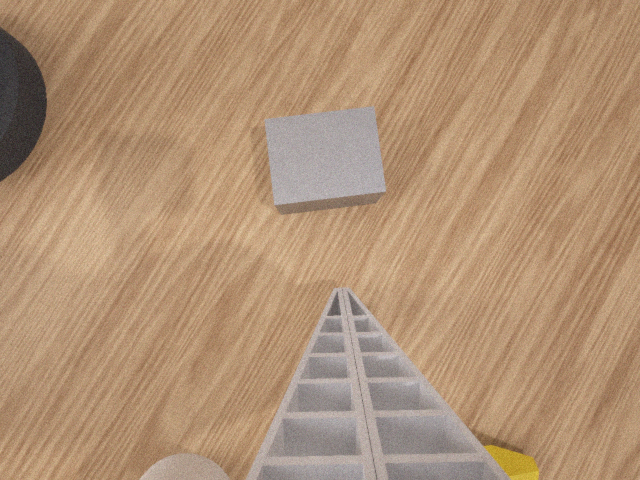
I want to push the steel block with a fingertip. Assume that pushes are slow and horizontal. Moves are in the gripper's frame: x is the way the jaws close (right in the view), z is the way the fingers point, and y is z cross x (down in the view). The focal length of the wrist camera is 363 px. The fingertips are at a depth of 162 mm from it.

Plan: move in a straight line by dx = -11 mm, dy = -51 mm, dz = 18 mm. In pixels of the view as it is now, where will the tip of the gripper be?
(314, 181)

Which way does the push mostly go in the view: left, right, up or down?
up

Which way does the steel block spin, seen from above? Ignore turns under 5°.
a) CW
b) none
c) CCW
a

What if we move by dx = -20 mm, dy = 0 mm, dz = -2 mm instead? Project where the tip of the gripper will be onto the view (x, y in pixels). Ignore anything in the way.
(296, 304)

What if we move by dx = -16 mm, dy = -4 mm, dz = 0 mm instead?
(304, 292)
